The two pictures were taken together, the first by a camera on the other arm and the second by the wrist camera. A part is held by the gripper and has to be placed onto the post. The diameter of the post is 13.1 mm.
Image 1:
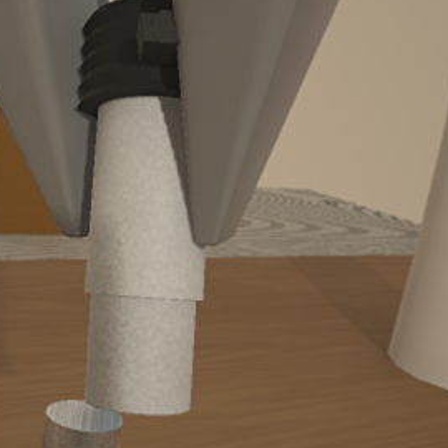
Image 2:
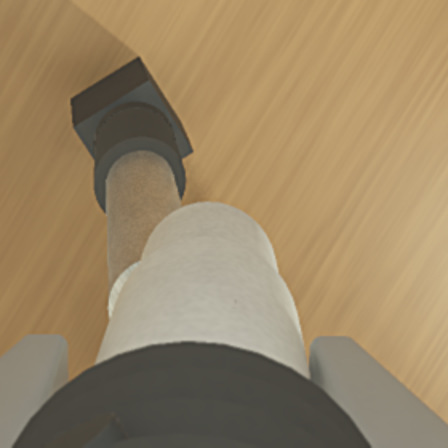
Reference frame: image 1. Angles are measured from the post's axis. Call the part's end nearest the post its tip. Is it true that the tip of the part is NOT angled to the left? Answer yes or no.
yes
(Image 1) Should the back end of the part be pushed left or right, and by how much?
Right, 4.8°
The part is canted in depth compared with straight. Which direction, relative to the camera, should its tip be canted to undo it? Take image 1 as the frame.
Away from the camera
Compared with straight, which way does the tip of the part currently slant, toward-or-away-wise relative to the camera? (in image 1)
Toward the camera
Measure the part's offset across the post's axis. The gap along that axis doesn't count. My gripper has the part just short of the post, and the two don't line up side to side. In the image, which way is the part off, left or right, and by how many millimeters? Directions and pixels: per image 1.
Right, 8 mm
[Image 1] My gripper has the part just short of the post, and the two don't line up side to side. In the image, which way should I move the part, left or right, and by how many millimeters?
Left, 8 mm
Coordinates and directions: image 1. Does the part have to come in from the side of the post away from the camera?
Yes
